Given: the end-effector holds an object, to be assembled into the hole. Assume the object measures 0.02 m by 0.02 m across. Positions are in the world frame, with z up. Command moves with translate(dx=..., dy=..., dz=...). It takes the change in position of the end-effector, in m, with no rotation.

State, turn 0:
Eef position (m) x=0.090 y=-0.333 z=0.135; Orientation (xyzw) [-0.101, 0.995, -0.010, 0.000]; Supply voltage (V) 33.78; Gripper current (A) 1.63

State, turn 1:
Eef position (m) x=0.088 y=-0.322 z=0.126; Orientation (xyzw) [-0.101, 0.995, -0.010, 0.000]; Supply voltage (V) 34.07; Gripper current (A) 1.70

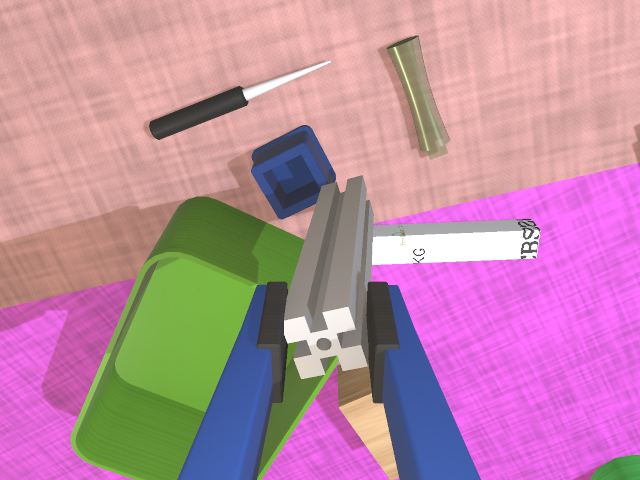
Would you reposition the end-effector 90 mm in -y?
translate(dx=0.000, dy=-0.090, dz=0.000)

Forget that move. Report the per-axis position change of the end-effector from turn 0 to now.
x=-0.002 y=0.011 z=-0.009
